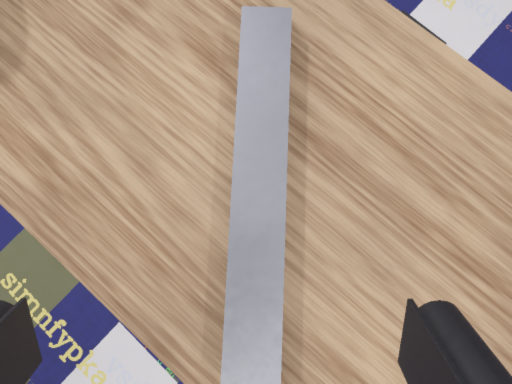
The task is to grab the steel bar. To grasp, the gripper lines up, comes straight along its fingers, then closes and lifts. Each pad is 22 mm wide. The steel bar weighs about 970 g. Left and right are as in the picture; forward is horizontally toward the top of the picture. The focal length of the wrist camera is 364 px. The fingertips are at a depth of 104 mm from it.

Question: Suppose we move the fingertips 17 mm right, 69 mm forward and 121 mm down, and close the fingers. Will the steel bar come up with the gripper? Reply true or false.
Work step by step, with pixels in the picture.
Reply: Open fingertips: (187, 180) and (350, 180)
Their height above the table: 11 mm
Way in: clear.
The fingers overlap it by 10 mm from their tips.
Width at the pads: 34 mm
Once gripped, the pads press on it head-on.
Weight: about 970 g
Center of mass: (259, 181)
The pads can hold that.
Answer: true

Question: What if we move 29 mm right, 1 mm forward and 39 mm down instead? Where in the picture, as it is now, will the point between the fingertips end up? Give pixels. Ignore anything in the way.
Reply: (302, 307)
